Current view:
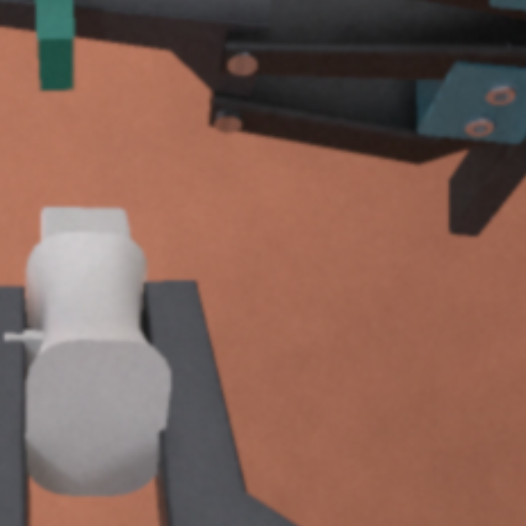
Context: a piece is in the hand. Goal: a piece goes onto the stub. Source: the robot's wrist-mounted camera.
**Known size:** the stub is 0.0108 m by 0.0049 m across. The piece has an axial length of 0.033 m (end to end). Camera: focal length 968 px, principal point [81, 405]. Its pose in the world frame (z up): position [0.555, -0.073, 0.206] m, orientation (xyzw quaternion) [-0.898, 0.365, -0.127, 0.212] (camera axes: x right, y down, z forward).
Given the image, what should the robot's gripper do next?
Swing the piece's back end 34.8° away from the camera, pivoting on its leading end. Turn it 4.2° counterclockwise, as seen from its back end. Move the piece 2.1 mm left. Then guide it straight on.

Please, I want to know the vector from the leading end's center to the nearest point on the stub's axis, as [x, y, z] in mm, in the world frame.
[-1.5, 1.4, -0.1]

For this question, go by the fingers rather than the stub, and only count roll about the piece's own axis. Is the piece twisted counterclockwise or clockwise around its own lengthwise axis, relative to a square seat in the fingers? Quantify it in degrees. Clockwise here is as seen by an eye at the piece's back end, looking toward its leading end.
clockwise, 4.0°

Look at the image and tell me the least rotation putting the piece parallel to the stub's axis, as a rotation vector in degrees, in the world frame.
[26, -24, 2]

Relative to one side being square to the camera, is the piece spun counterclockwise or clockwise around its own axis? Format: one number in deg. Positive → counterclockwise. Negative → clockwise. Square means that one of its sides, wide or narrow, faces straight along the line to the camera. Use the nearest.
-7.9

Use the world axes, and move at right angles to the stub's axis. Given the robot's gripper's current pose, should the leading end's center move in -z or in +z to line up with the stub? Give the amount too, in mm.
-z, 0.1 mm
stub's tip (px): [56, 65]
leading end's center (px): [81, 266]
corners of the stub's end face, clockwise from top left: [37, 39], [74, 38], [74, 90], [39, 91]
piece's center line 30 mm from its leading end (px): [94, 405]
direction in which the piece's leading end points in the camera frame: [-0.05, -0.59, 0.81]
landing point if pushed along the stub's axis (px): [71, 65]
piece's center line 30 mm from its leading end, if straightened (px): [91, 496]
